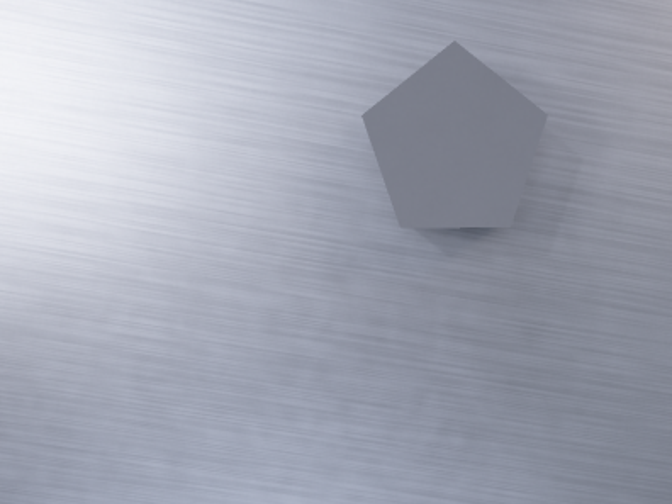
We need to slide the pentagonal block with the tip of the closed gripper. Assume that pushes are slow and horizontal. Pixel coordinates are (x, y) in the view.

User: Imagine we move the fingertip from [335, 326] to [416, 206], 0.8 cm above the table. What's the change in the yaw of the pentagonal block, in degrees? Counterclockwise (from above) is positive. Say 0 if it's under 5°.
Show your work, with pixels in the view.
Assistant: In the view, it goes mostly up.
The center of mass is at [454, 149].
The push's line passes through the center of mass.
Pushing up, through the center of mass, slides it with almost no turn.
Answer: 0
